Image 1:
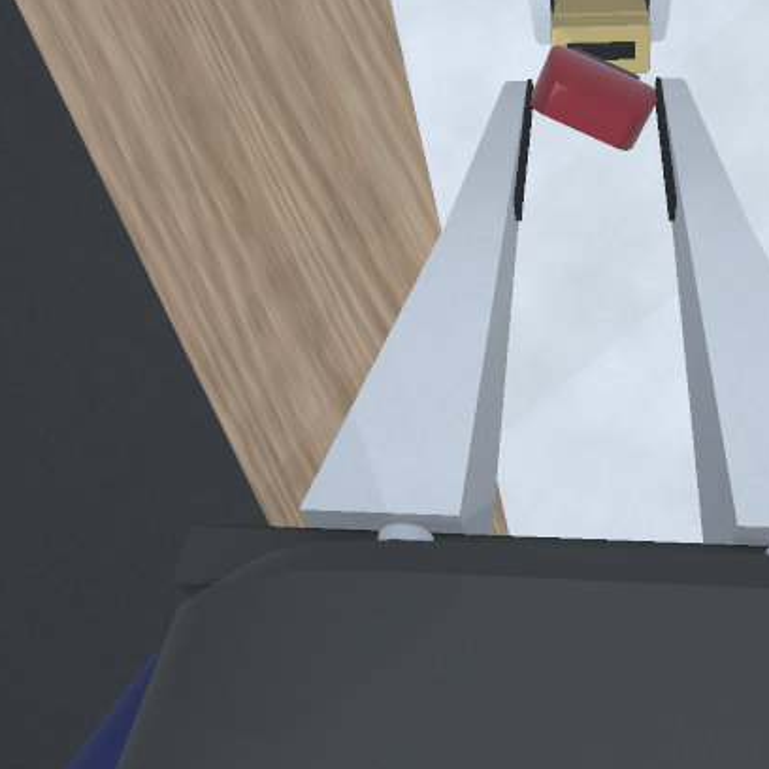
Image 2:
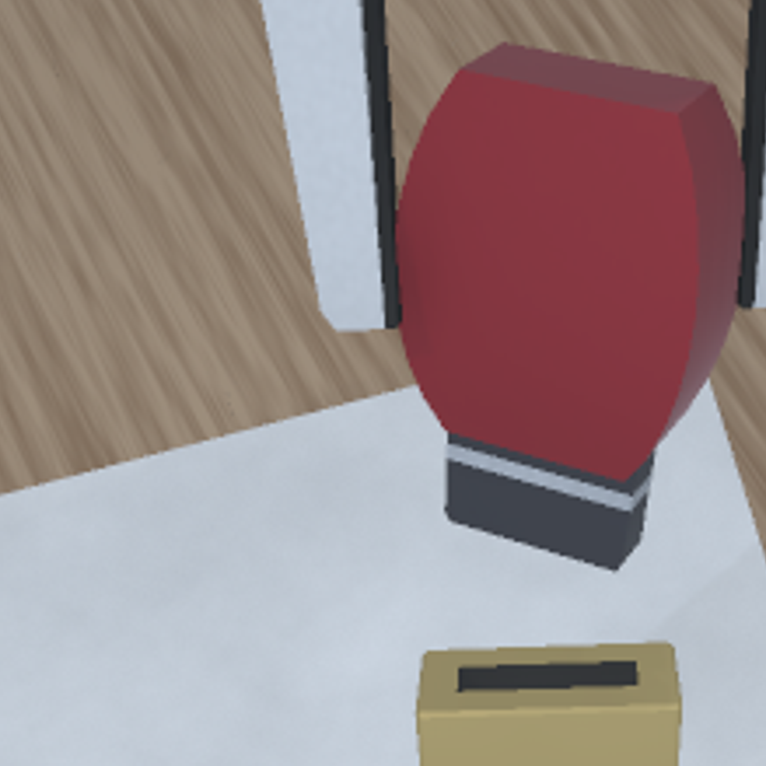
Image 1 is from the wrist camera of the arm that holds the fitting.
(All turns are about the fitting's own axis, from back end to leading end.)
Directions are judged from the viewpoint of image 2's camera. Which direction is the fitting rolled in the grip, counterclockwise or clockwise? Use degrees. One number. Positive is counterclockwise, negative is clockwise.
-25
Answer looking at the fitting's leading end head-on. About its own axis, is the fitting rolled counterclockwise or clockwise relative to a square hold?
Counterclockwise
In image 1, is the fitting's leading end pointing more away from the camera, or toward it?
Away
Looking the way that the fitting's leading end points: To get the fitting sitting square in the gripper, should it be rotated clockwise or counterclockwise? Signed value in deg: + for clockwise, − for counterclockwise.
-25
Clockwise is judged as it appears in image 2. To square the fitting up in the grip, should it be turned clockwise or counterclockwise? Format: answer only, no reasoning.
Counterclockwise
